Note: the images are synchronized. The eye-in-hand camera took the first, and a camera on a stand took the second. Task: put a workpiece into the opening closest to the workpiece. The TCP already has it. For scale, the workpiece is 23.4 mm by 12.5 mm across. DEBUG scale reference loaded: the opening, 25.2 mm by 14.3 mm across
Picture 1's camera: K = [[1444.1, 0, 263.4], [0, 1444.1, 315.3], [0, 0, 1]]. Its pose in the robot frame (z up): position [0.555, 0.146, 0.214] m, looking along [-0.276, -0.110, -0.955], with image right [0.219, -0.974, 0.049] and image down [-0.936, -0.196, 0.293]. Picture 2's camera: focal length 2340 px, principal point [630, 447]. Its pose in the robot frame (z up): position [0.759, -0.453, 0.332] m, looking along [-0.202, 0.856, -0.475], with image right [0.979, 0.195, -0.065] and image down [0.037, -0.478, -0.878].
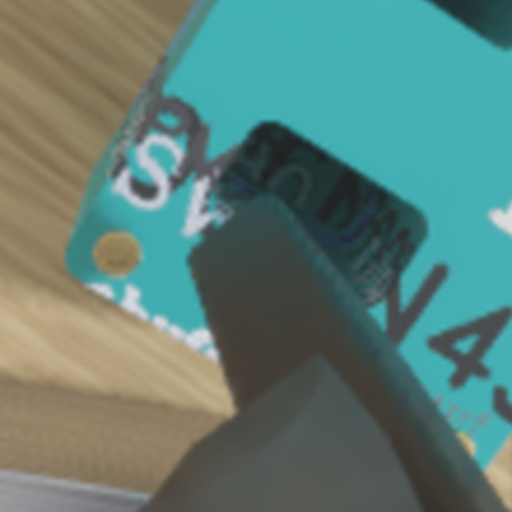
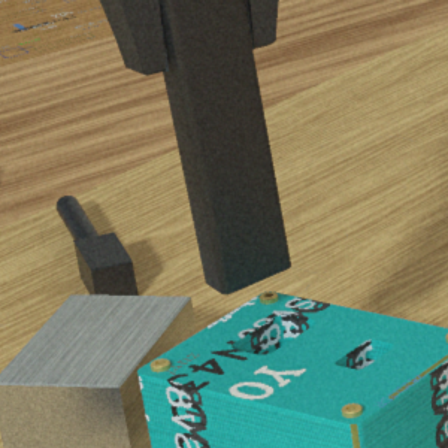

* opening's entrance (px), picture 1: [319, 216]
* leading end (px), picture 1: [289, 302]
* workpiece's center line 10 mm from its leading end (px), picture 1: [304, 330]
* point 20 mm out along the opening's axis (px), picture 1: [334, 259]
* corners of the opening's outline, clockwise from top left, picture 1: [262, 110], [438, 220], [373, 317], [198, 211]
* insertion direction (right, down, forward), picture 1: [-0.05, -0.29, 0.95]
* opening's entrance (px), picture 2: [274, 334]
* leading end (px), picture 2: [248, 274]
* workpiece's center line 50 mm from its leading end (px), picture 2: [218, 116]
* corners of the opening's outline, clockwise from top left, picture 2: [227, 347], [281, 312], [320, 321], [266, 356]
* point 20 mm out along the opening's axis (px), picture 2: [264, 271]
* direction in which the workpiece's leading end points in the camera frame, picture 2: [0.08, 0.83, 0.55]
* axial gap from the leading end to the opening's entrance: 17.5 mm
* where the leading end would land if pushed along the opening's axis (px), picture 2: [257, 328]
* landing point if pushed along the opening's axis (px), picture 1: [279, 261]
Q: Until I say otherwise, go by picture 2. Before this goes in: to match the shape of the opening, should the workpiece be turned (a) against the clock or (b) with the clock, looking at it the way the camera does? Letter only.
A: a
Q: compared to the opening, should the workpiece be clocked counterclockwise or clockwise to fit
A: counterclockwise
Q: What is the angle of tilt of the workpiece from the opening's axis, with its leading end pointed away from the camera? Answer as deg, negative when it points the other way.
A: 5
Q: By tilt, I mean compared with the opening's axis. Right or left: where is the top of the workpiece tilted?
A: left
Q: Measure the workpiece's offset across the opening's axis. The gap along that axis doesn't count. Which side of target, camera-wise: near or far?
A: Far.
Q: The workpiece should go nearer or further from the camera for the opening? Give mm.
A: Nearer, 5.6 mm.
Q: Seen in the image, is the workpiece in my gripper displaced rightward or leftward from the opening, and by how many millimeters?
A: Leftward, 4.6 mm
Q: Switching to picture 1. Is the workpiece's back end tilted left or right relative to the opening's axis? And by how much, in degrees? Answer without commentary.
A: right, 5°
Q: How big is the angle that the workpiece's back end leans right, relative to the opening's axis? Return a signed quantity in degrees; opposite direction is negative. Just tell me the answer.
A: 5
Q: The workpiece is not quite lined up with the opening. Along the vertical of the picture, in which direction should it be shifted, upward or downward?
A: Upward
